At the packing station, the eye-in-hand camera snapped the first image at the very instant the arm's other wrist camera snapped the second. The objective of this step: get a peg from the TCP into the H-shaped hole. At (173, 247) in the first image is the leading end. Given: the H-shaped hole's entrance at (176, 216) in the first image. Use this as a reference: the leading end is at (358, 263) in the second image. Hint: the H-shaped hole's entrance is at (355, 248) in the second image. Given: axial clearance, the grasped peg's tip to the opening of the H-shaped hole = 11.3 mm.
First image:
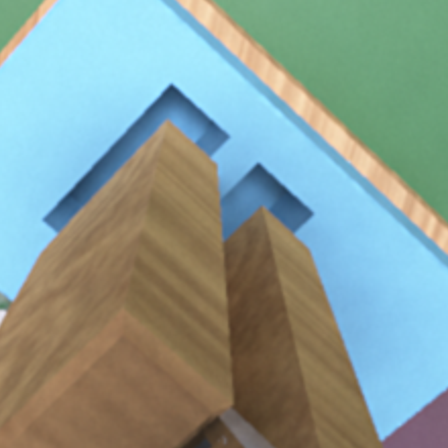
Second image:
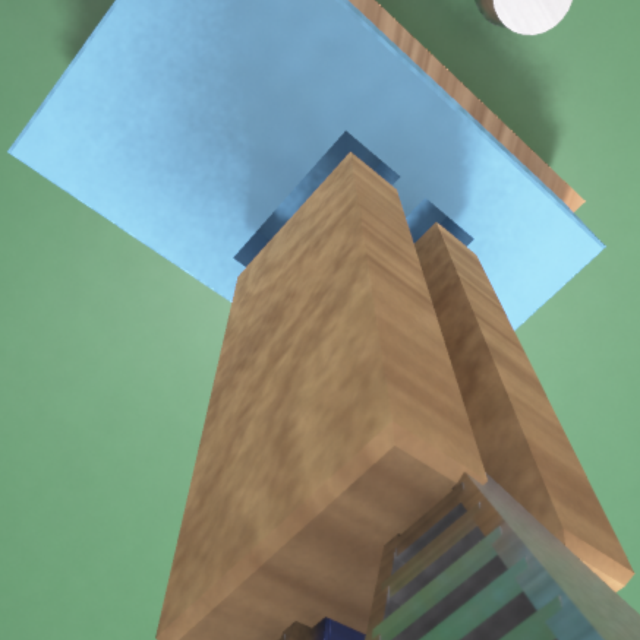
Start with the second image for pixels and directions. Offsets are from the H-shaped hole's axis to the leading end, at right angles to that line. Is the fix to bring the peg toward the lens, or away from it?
Away from the lens, 2 mm.

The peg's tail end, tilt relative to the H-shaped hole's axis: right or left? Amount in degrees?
1.2° right

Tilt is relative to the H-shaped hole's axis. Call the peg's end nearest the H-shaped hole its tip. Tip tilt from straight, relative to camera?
2.1° toward the camera.

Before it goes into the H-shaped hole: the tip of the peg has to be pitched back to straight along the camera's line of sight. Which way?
Away from the lens
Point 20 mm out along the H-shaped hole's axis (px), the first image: (175, 258)
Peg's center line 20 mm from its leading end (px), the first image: (168, 294)
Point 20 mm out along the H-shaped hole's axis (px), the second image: (358, 290)
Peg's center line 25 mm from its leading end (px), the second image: (367, 329)
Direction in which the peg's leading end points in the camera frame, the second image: [-0.11, -0.43, 0.90]
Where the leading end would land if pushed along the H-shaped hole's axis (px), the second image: (356, 241)
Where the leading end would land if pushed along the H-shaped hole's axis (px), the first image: (174, 225)
